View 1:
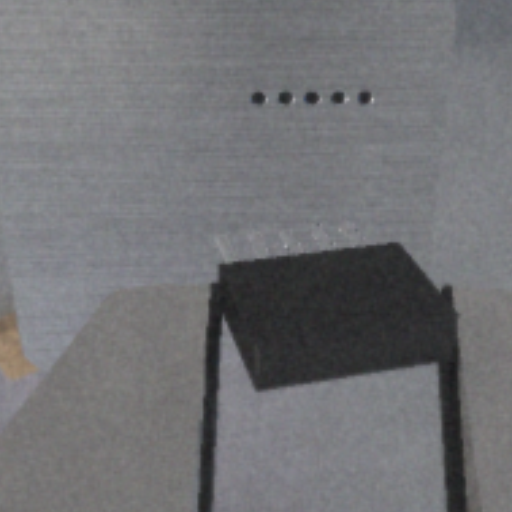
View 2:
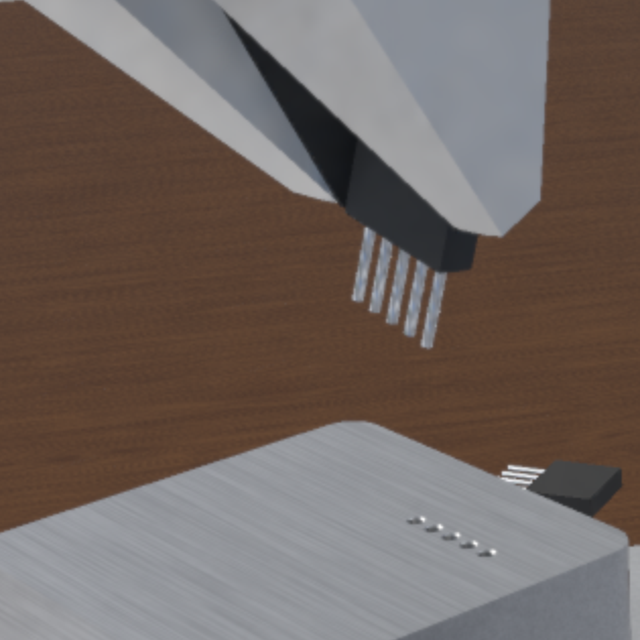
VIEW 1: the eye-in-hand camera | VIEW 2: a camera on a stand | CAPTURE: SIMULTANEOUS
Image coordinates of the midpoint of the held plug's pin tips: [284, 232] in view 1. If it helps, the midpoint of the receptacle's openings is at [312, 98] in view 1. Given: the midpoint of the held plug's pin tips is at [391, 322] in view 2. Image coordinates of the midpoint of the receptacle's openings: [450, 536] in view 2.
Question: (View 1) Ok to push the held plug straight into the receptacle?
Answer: Not yet. Tilt the held plug's back end 12° left and 7° to the far side, pivoting on its tip. Move the held plug 4.3 mm right and 1.3 mm to the near side. Then slide it straight in.
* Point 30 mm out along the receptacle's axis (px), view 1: [350, 284]
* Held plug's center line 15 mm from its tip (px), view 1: [339, 319]
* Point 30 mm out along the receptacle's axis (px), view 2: [431, 215]
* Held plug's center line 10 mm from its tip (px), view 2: [411, 216]
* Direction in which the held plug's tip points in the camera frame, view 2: [-0.21, 0.91, 0.37]
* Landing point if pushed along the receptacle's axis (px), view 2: [405, 530]
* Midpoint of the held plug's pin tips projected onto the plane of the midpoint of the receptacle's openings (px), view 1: [270, 117]

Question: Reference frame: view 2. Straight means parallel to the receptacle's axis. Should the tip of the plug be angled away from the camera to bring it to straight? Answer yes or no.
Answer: no

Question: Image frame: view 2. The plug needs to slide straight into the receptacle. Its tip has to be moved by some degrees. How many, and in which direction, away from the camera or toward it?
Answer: 3 degrees, toward the camera.
